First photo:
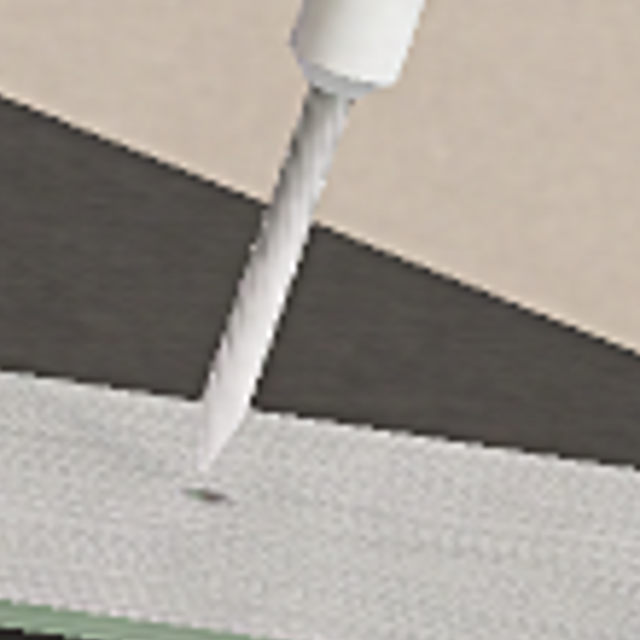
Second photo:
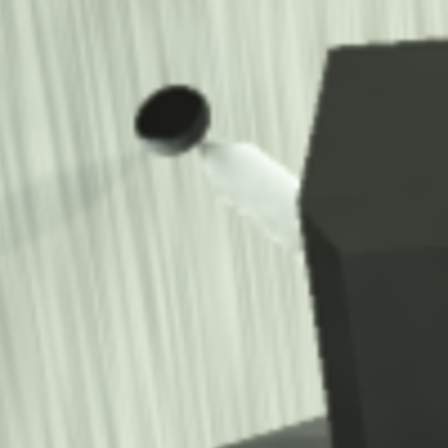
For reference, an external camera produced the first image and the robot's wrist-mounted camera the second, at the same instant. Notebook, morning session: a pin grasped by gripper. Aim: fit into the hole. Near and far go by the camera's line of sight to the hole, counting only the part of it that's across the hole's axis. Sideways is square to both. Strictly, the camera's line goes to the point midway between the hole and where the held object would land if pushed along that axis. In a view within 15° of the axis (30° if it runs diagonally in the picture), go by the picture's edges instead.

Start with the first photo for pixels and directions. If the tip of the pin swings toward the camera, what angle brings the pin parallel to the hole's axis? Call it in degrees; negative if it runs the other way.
4.9
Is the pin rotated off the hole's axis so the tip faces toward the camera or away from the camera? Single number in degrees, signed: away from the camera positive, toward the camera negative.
4.9
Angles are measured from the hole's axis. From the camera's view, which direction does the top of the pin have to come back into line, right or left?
Left
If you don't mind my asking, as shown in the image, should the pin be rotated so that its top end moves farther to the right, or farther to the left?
Its top end should move 7.6° farther to the left.
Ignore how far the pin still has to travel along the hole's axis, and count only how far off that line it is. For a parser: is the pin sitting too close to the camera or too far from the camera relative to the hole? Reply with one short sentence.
It is too close to the camera.
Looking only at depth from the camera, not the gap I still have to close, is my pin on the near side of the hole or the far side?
It's on the near side.
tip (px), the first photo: (201, 470)
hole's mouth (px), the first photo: (204, 496)
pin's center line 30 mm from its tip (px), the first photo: (337, 74)
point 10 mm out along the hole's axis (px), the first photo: (231, 358)
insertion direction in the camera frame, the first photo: [-0.21, 0.95, 0.21]
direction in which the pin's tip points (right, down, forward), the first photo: [-0.34, 0.90, 0.28]
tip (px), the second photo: (202, 144)
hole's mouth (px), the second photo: (173, 120)
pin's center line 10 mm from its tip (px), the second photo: (278, 204)
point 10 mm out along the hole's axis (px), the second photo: (231, 204)
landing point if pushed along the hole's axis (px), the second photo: (190, 128)
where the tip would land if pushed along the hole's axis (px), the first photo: (196, 497)
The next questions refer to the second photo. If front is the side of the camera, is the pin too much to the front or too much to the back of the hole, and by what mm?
Too much to the back, 1.0 mm.
